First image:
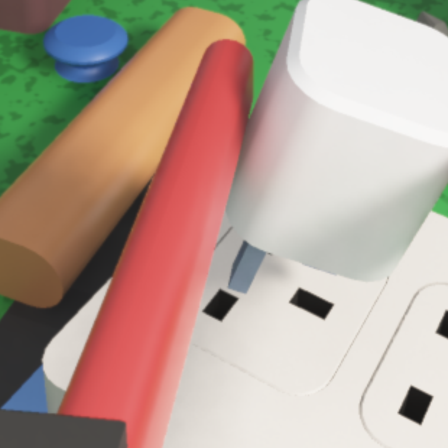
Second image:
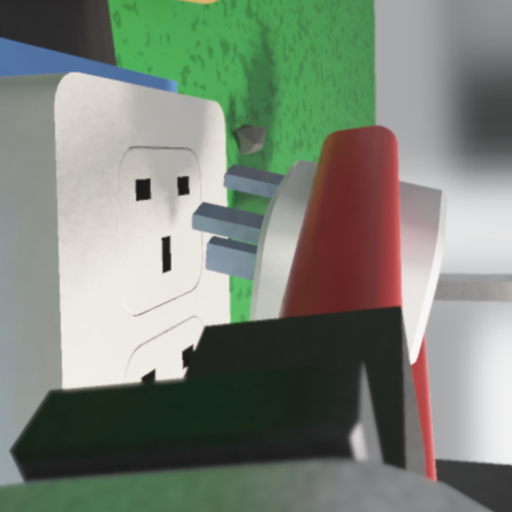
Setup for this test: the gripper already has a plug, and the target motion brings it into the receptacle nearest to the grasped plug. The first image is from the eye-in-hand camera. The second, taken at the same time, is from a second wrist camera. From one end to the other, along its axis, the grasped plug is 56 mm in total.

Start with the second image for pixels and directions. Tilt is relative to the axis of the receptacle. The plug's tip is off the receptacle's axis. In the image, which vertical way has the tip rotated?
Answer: Up
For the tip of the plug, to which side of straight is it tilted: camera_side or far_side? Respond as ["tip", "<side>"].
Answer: ["tip", "camera_side"]
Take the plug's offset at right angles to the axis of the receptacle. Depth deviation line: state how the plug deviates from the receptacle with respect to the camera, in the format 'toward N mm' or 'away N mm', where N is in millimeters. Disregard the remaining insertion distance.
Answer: toward 0.8 mm
